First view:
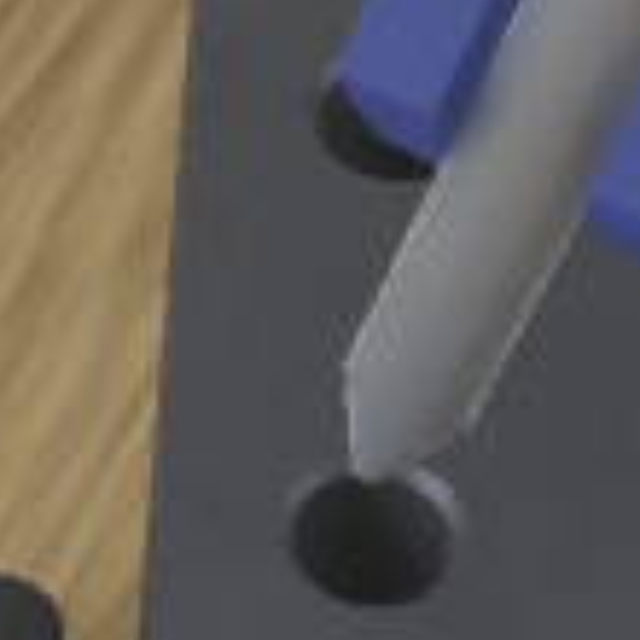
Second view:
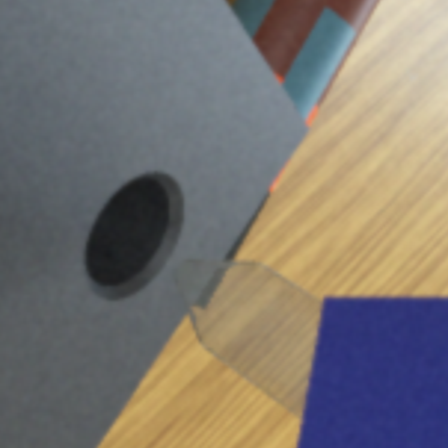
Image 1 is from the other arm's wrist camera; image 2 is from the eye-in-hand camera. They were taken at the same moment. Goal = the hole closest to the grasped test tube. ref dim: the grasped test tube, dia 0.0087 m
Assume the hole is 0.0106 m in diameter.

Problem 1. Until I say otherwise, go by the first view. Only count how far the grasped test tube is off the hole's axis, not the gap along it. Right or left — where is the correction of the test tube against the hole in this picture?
Right

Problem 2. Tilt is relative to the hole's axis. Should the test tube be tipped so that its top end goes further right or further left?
left

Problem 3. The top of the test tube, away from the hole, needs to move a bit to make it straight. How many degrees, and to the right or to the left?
11° to the left

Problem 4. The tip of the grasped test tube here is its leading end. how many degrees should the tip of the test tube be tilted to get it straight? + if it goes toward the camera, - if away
-8°

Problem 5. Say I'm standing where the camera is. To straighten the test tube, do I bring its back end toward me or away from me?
Toward
